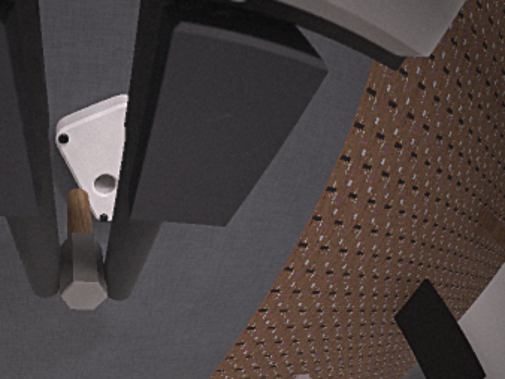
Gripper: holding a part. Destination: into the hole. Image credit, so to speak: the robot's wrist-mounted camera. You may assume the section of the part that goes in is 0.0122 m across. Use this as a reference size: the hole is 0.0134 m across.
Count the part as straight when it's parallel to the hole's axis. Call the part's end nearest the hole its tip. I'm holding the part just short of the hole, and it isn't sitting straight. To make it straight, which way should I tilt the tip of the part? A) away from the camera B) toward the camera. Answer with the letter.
A

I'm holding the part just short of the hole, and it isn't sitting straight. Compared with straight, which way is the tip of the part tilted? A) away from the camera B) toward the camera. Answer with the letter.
B

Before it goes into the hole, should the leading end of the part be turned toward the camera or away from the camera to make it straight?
away

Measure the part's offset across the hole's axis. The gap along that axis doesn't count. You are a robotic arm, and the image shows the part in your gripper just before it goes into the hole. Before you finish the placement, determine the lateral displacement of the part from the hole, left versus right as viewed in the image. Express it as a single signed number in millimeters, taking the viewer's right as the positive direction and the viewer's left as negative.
-16.8 mm

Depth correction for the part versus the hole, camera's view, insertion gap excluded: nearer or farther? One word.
farther

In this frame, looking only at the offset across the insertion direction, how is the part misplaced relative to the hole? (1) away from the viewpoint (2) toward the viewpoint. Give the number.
2
